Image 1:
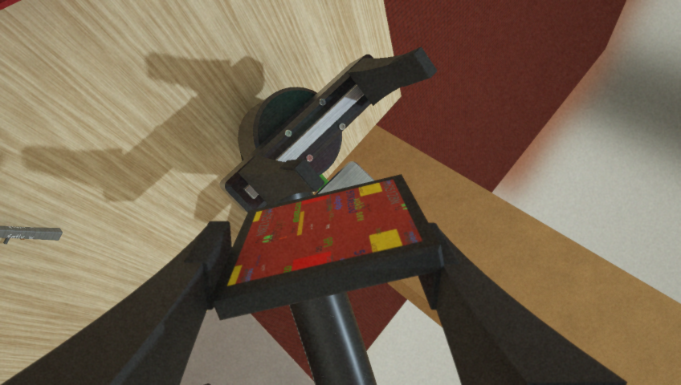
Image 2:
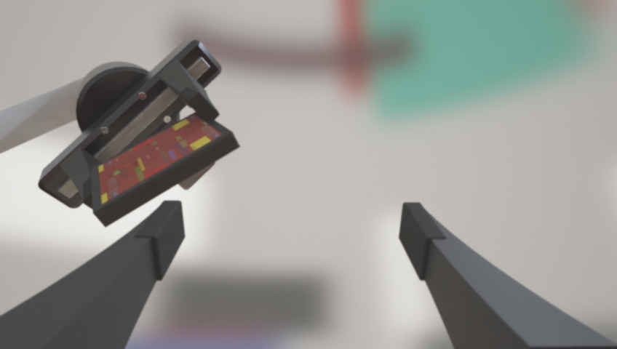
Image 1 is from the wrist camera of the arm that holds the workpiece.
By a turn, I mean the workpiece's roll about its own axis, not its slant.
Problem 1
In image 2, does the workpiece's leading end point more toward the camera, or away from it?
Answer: Toward

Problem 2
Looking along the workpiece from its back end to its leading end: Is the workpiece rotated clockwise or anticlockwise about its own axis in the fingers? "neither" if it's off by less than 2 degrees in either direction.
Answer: Anticlockwise

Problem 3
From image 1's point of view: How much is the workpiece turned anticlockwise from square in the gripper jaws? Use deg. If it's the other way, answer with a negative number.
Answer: 15.1

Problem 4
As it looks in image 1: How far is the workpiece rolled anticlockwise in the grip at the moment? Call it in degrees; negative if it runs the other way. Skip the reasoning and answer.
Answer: 15.1

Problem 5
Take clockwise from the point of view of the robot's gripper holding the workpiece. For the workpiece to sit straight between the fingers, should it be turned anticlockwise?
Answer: No

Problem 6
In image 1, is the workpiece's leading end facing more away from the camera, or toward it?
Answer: Away
